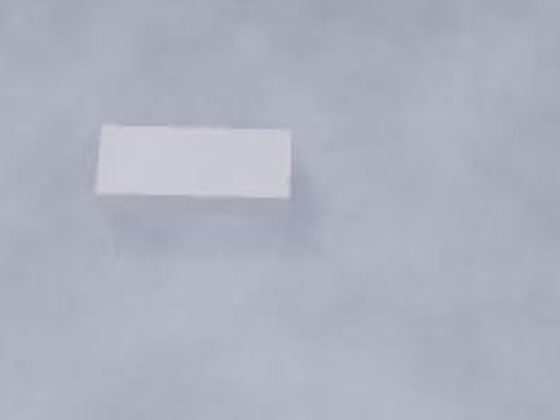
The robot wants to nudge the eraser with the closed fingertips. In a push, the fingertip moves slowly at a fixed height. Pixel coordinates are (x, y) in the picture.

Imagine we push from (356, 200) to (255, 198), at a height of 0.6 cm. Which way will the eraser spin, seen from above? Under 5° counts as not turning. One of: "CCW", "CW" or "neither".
CW
